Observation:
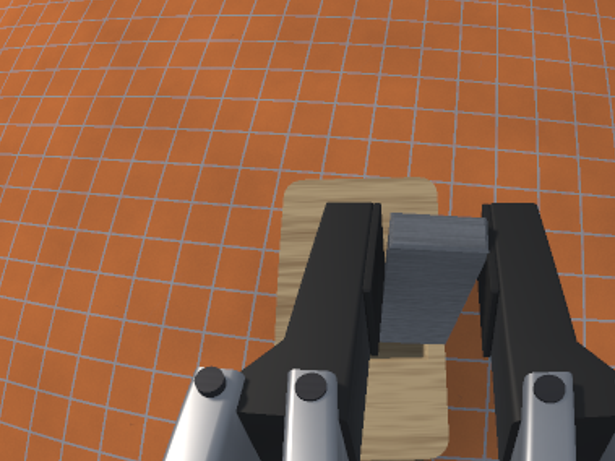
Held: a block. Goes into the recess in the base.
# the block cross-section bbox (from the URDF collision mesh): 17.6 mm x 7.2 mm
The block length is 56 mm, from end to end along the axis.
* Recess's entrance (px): (392, 342)
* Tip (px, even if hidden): (411, 331)
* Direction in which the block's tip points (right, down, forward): [-0.11, 0.50, 0.86]
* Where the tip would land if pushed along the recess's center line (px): (411, 351)
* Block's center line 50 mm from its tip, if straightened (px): (413, 266)
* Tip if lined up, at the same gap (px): (389, 321)

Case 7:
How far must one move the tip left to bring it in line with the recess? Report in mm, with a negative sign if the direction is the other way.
6.1

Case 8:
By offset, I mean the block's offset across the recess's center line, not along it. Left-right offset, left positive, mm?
-6.1 mm

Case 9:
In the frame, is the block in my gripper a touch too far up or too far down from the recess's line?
down

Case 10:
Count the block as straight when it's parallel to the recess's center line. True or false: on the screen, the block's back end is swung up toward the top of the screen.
True

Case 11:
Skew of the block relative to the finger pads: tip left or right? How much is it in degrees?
Left, 7 deg

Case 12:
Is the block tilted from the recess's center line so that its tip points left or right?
Left

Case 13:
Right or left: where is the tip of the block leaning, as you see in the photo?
left
